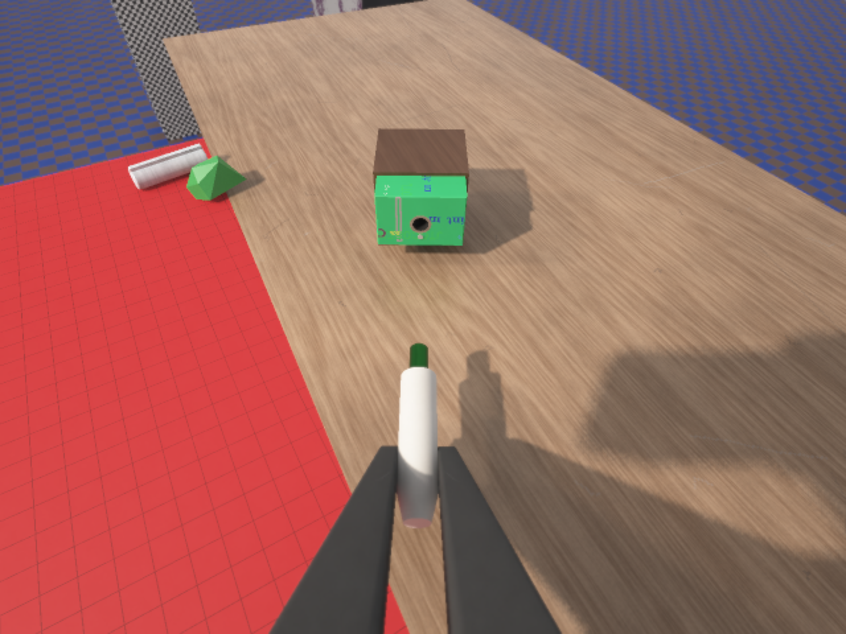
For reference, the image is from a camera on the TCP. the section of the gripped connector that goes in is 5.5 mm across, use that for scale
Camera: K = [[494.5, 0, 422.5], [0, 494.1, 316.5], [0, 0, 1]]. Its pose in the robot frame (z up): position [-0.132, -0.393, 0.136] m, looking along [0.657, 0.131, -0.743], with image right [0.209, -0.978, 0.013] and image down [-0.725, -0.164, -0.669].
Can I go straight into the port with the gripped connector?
Yes. It's lined up and straight, so guide it straight in.

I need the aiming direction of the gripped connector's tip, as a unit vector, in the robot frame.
[0.98, 0.21, 0.00]

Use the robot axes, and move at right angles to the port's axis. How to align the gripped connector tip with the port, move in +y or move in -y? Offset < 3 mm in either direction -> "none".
none

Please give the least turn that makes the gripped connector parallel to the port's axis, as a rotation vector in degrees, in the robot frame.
[0, 0, 0]
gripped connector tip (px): (419, 346)
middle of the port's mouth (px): (420, 224)
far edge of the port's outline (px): (420, 230)
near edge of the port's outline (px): (420, 217)
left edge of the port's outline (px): (412, 224)
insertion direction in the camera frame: [0.00, -0.74, 0.67]
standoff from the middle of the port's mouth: 58.7 mm
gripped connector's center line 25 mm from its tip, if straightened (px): (418, 421)
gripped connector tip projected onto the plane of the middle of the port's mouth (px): (420, 224)
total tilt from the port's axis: 0 degrees
